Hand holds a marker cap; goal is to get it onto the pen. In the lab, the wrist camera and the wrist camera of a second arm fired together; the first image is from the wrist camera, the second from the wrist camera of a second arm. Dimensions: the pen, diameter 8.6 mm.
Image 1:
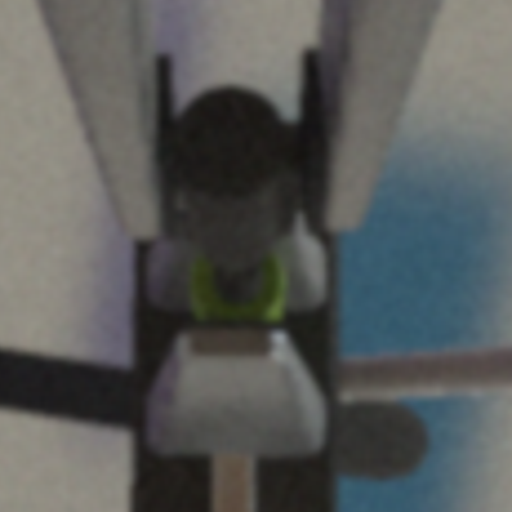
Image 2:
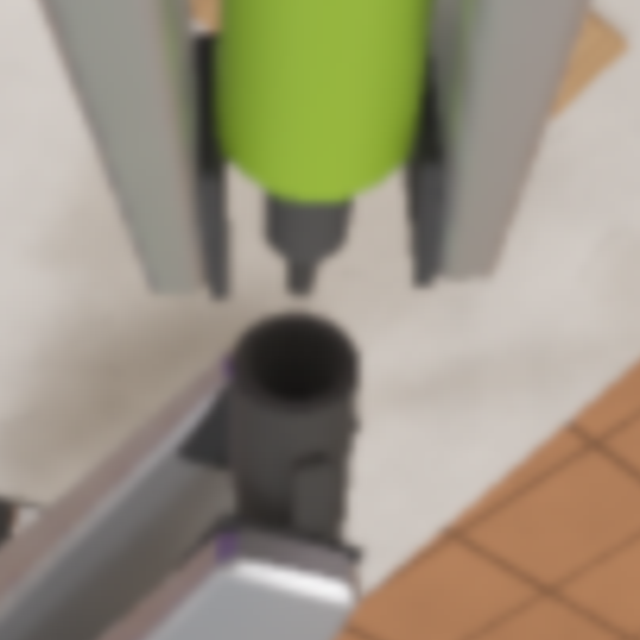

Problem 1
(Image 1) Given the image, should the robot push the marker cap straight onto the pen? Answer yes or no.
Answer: Yes. It's lined up and straight, so push it straight on.
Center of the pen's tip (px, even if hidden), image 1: (237, 247)
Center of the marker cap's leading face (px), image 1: (234, 225)
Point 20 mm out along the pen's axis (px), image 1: (236, 204)
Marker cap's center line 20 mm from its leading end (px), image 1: (231, 181)
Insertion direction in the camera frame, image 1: [0.03, 0.11, 0.99]
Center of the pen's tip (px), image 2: (300, 288)
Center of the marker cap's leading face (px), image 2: (295, 361)
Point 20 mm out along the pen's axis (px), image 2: (288, 412)
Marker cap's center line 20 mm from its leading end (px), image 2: (292, 469)
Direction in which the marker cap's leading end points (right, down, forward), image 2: [0.01, -0.45, -0.89]
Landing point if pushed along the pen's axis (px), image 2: (302, 285)
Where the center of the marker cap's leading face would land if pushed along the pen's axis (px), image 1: (235, 249)
